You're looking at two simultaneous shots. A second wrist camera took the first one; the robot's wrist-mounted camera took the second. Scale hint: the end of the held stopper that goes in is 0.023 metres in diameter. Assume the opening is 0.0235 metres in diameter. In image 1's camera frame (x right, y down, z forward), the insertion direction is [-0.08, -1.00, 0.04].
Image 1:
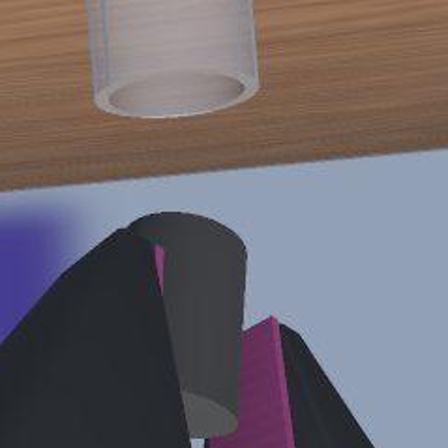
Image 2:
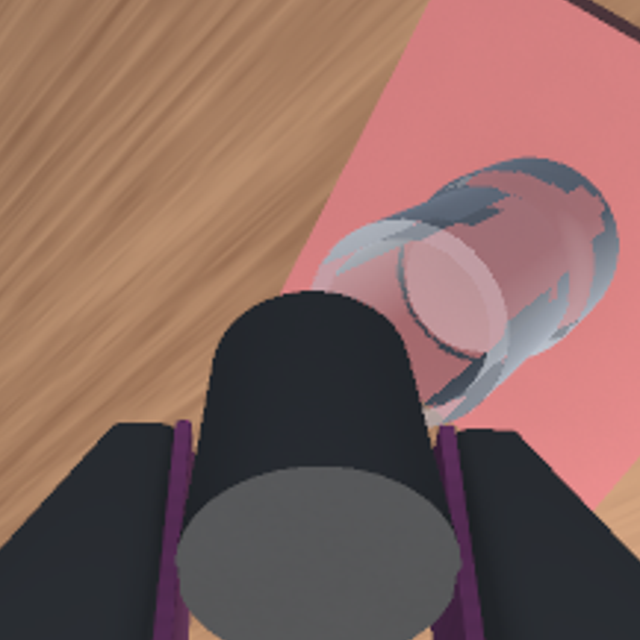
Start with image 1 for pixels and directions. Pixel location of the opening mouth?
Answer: (176,96)

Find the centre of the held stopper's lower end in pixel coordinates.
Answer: (184,249)

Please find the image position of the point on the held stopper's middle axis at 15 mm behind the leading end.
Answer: (170,327)

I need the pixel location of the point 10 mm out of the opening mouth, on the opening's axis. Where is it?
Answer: (181,153)

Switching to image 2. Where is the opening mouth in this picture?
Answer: (403,326)

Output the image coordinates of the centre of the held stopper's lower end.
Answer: (310,376)

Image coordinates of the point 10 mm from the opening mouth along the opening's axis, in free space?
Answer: (371,346)

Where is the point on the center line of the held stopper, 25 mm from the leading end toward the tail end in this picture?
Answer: (316,539)

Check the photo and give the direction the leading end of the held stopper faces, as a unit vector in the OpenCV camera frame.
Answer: [0.01, -0.59, 0.81]

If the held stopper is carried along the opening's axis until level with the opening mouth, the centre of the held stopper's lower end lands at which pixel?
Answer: (405,317)

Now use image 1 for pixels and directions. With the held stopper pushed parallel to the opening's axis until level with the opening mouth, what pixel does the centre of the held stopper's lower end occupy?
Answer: (171,98)

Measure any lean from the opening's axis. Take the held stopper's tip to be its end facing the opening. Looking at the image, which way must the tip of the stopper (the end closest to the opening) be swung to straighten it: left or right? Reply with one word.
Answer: left

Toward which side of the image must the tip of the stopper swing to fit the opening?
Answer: Left

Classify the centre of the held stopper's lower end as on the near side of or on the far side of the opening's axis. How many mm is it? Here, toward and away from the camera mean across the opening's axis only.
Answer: far side, 1 mm

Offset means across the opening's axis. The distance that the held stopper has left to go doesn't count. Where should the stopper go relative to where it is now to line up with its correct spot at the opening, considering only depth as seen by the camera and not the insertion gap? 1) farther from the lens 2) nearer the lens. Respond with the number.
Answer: 2

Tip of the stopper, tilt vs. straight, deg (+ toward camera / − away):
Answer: -31°

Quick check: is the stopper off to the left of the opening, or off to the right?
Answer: It's off to the left.
